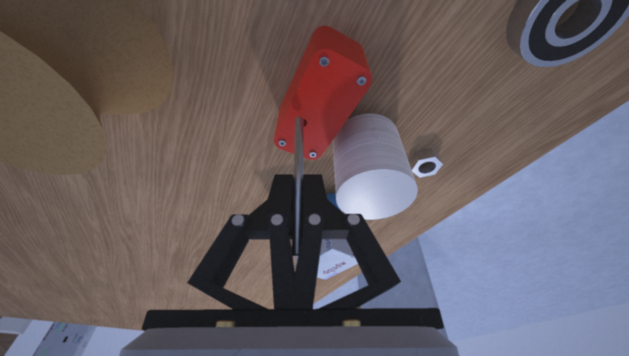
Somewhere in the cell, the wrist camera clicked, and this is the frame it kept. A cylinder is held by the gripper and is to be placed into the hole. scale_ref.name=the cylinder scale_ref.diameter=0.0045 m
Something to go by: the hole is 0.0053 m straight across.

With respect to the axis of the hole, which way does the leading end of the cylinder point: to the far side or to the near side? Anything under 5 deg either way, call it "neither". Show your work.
If it were straight, the cylinder would be seen about 34° from end-on
It's seen about 52° from end-on
Its back end leans 52 - 34 = 18° to the far side, so its leading end points to the near side
Answer: Near side
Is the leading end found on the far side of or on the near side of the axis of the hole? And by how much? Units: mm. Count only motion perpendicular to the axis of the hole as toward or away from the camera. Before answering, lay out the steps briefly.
Leading end at (299, 118), hole at (302, 123)
Gap along the axis ≈ 3.4 mm
Pushed straight in, it lands at (299, 114)
Its miss has a component of 7.8 px to the near side
Scale that way ≈ 1.6 px/mm
Offset = 7.8 / 1.6 = 4.9 mm
Answer: Near side, 4.9 mm
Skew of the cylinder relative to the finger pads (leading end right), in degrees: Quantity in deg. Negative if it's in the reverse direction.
0
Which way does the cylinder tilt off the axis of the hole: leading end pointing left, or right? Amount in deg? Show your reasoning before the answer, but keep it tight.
Leading end at (299, 118)
50 mm back along its center line: (297, 212)
If it were straight, that would be at (292, 194)
The difference has a component of 6.5 px right
At about 2.48 px/mm, that's 6.5 / 2.48 = 2.6 mm
Its back end leans asin(2.6 / 50) = 3° that way, so its leading end points left
Answer: Left, 3 deg
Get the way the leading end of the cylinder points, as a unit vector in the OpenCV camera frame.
[-0.01, -0.91, 0.42]
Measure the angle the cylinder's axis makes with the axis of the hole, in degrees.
18 deg
